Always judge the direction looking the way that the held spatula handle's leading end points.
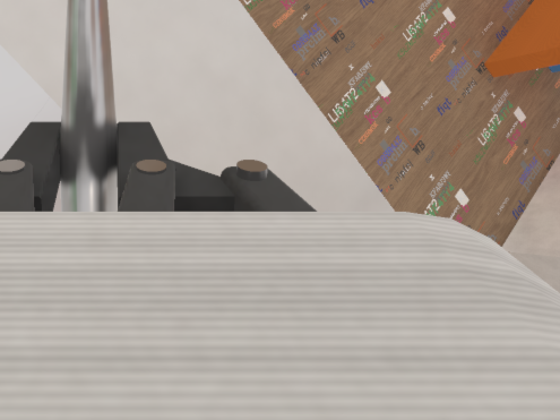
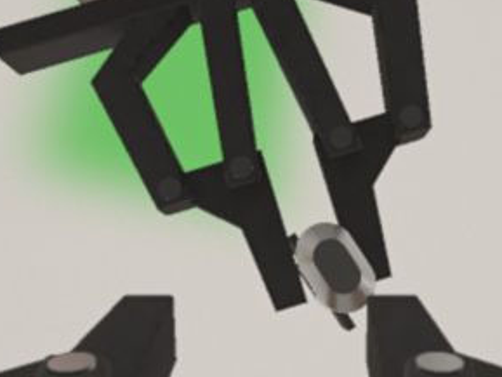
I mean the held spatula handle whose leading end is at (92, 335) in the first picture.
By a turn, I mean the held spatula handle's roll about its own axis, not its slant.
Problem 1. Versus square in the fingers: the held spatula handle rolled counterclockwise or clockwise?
clockwise
